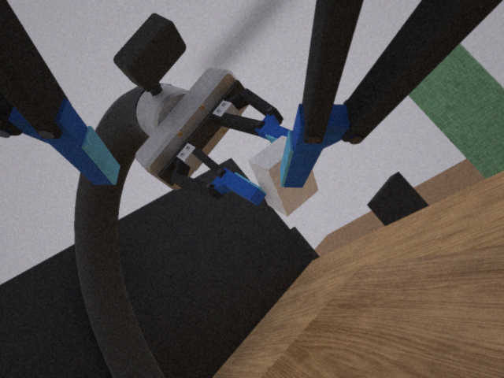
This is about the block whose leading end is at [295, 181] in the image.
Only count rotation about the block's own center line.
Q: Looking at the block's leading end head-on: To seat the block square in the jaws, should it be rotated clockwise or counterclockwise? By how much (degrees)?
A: counterclockwise, 18°
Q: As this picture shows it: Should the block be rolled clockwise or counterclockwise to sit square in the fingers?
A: counterclockwise
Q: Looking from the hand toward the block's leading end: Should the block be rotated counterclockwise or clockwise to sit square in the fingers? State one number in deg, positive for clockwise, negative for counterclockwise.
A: 18
